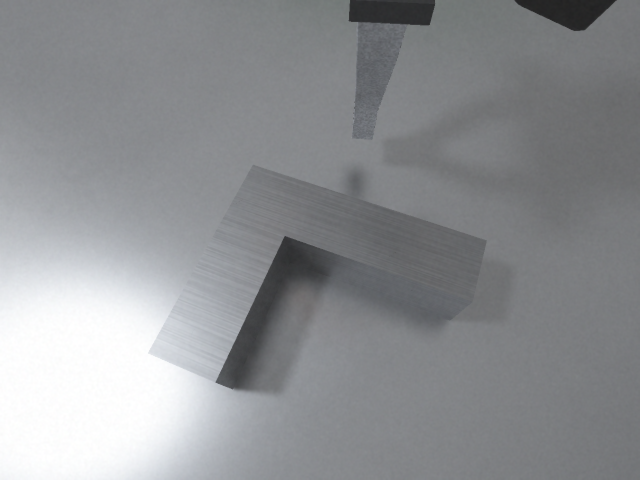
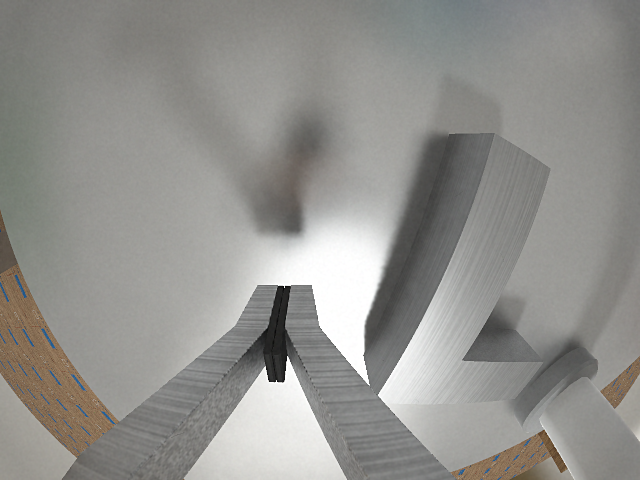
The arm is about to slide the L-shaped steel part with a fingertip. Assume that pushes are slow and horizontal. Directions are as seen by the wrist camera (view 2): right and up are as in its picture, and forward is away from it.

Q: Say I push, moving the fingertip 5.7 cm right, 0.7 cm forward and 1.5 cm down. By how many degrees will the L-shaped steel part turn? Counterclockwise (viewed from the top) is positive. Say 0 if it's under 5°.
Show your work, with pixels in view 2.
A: The push goes from (285, 298) to (441, 329).
In view 2, it goes mostly right.
The center of mass is at (463, 318). Projected to the push's height, it's at (473, 331).
The push's line passes through the center of mass.
Pushing right, through the center of mass, slides it with almost no turn.
Answer: 0

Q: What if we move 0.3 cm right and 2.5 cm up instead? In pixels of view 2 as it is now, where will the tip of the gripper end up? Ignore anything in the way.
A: (293, 221)
